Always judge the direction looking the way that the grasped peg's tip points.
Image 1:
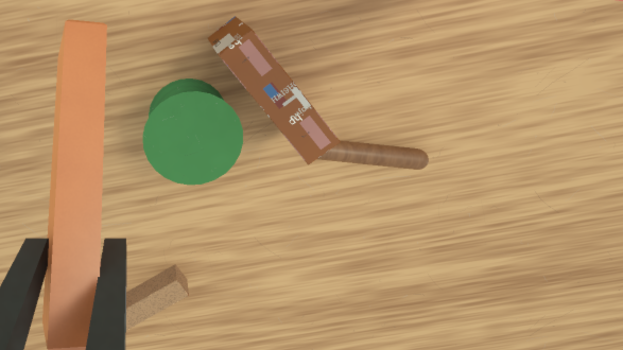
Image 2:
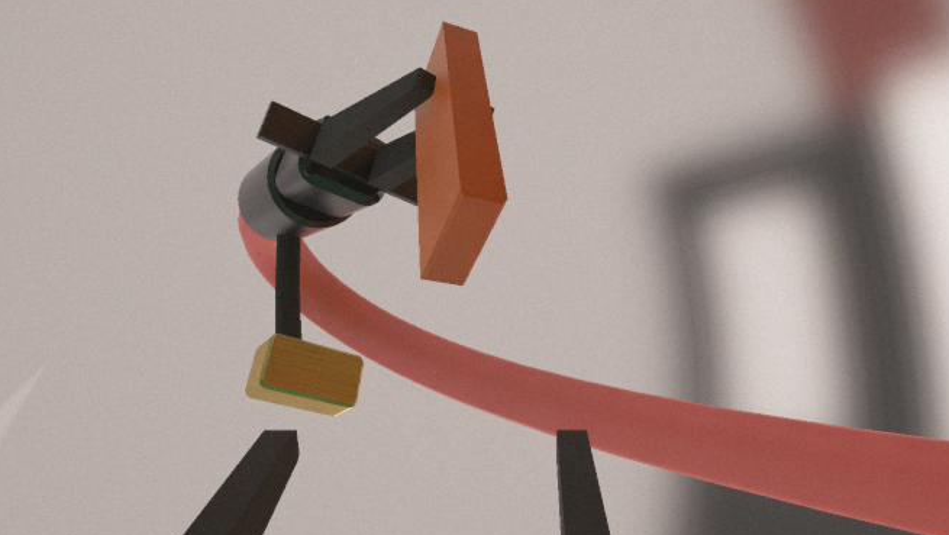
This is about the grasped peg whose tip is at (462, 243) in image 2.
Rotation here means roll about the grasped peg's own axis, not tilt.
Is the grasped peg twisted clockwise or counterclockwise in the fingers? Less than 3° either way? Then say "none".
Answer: Clockwise

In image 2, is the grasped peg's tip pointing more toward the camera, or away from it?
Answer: Toward
